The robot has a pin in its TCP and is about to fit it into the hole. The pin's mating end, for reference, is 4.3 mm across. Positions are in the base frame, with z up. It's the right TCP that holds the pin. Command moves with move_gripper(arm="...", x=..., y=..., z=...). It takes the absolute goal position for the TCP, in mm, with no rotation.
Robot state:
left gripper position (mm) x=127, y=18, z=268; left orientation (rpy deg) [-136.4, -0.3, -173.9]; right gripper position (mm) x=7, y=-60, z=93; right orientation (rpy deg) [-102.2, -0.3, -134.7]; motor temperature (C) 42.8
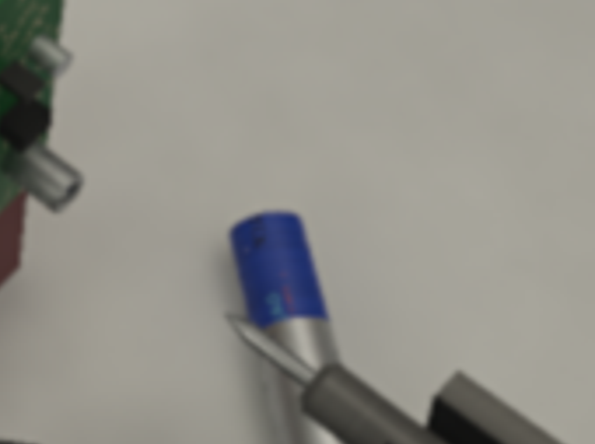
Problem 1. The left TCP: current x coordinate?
127 mm

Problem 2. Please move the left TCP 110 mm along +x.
move_gripper(arm="left", x=237, y=18, z=268)

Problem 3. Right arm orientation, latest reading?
[-102.2, -0.3, -134.7]
